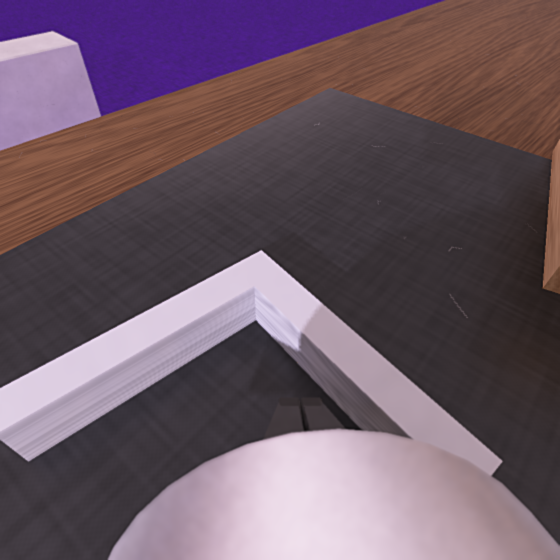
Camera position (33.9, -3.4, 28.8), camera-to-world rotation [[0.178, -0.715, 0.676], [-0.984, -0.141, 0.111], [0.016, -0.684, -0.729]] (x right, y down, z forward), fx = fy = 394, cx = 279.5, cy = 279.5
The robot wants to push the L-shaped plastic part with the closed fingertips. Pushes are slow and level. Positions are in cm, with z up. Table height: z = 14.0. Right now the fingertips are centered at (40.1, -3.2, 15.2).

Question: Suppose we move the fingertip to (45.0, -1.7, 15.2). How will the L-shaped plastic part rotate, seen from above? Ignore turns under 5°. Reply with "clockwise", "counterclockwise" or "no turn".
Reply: counterclockwise
